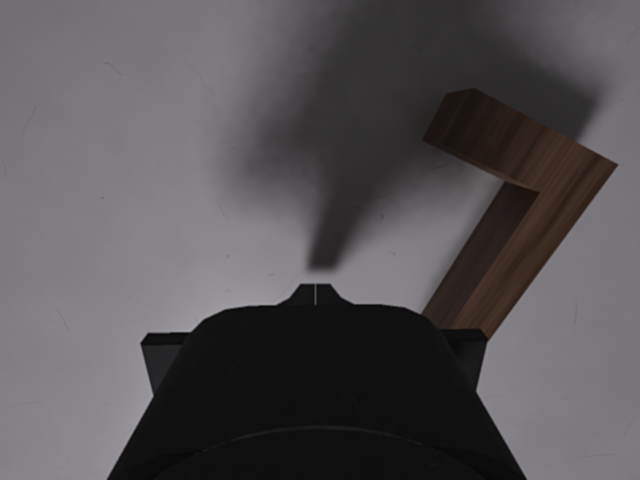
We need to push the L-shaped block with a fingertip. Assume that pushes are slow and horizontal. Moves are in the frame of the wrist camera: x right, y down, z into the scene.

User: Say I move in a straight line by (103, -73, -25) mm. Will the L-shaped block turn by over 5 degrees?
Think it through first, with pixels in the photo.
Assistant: The push goes from (315, 288) to (587, 106).
In the photo, it goes mostly right.
The center of mass is at (496, 227). Projected to the push's height, it's at (490, 223).
The push's line passes above the center of mass.
Pushing right, above the center of mass, turns it clockwise.
Answer: Yes.

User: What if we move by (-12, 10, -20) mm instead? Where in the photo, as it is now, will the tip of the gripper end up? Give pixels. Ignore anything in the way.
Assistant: (284, 322)

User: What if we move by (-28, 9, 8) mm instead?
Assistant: (255, 304)

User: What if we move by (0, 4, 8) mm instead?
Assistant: (315, 295)
